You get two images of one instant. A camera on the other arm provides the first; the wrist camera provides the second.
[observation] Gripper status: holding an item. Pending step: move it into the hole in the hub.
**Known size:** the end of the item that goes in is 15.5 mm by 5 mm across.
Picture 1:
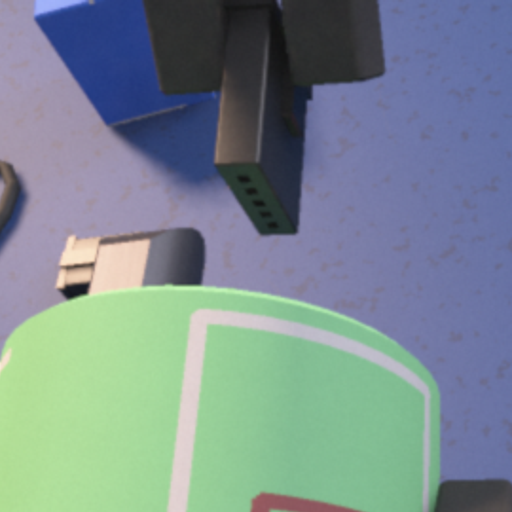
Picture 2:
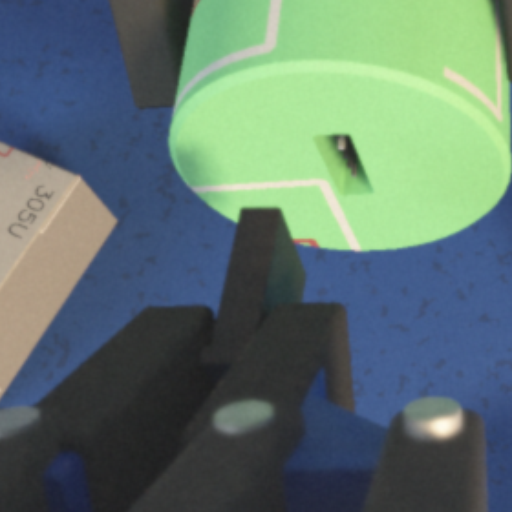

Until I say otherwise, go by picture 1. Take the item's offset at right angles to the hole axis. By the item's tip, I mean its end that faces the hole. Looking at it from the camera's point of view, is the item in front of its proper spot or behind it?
front

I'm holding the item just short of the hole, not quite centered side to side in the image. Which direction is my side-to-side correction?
Leftward.

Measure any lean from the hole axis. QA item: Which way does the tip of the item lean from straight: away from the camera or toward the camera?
The tip leans 6.1° away from the camera.

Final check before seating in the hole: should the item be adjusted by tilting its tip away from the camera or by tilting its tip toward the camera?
It should be adjusted by tilting its tip 6.1° toward the camera.

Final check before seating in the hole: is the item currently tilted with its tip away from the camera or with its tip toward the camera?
It is tilted with its tip 6.1° away from the camera.
